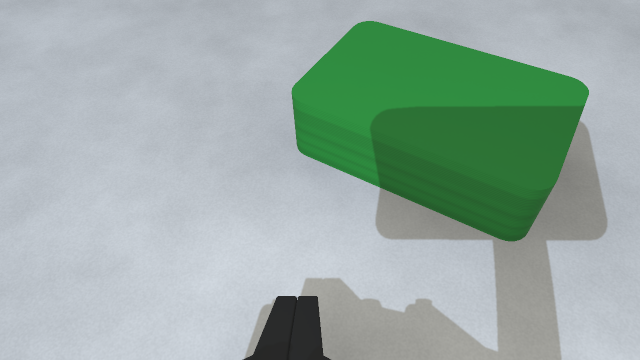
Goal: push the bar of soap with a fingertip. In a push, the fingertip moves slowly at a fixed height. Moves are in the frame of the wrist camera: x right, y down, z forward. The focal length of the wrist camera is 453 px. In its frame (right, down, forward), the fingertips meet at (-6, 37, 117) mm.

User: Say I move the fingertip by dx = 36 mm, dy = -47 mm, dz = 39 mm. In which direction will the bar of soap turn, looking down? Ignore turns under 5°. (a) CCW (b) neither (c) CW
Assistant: b

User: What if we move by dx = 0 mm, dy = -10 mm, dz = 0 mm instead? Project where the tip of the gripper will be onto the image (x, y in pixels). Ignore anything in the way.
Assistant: (298, 283)

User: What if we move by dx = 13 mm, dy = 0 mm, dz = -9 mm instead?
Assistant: (350, 333)

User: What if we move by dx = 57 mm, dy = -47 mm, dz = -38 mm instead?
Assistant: (615, 122)
